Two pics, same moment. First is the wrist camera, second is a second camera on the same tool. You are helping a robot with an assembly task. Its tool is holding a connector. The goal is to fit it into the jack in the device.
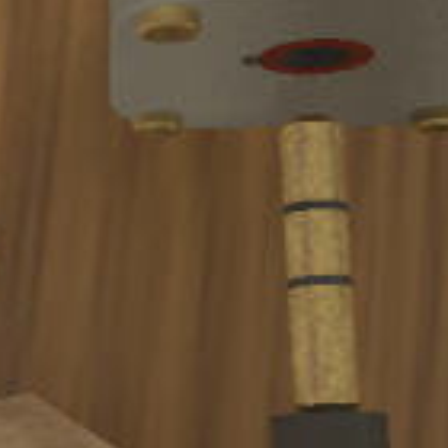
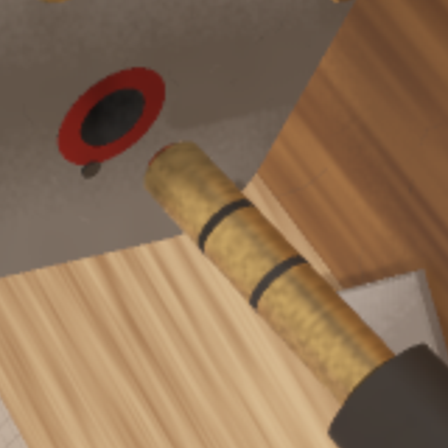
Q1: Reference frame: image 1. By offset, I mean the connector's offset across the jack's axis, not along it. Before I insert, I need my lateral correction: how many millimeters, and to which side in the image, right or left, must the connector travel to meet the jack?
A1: 1 mm, right

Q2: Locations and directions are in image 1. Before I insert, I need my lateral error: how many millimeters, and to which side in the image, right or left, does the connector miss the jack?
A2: 1 mm, left

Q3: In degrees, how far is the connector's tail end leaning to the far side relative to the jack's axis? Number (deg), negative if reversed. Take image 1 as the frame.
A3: 0

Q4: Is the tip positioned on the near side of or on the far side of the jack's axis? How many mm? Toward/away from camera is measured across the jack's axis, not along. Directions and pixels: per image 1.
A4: 2 mm to the far side

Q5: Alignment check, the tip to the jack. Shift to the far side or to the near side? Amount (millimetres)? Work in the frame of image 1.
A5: 2 mm to the near side
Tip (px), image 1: [310, 120]
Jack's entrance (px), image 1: [315, 57]
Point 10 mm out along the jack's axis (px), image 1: [318, 152]
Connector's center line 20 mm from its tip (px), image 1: [321, 314]
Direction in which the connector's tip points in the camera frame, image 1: [-0.01, -0.98, 0.19]
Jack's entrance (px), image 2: [112, 117]
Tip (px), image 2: [165, 161]
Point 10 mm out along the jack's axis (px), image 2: [176, 189]
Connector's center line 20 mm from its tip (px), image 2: [303, 309]
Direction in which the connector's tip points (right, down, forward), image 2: [-0.66, -0.68, 0.32]
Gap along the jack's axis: 6 mm
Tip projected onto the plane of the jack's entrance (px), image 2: [128, 119]
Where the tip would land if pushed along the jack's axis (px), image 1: [308, 63]
